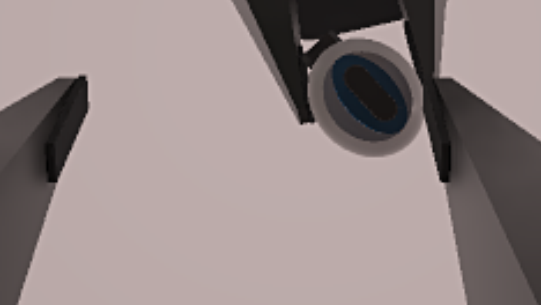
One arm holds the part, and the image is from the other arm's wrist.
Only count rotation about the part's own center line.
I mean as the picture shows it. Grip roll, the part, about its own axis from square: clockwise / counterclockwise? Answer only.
counterclockwise

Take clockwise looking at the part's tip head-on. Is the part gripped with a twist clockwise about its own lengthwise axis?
no
